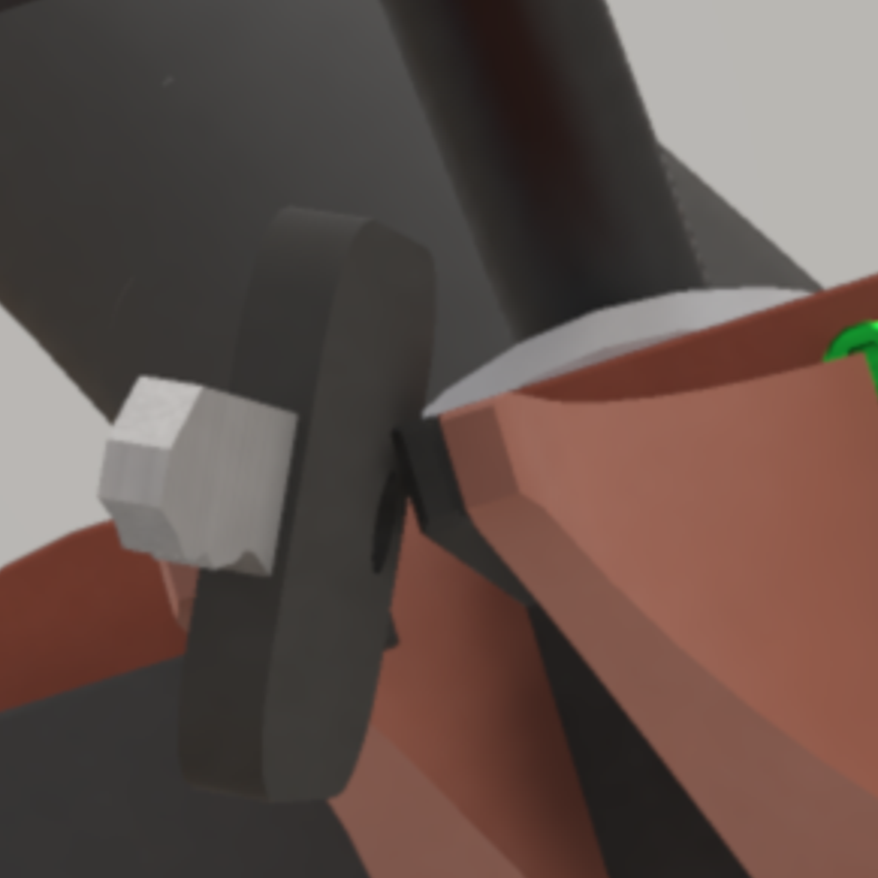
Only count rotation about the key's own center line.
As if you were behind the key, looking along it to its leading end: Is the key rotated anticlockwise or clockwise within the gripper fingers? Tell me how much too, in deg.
27 deg anticlockwise
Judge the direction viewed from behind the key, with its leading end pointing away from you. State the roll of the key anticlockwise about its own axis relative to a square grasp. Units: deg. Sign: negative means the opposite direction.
+27
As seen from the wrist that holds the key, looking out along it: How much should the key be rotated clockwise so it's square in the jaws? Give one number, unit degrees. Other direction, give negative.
+27
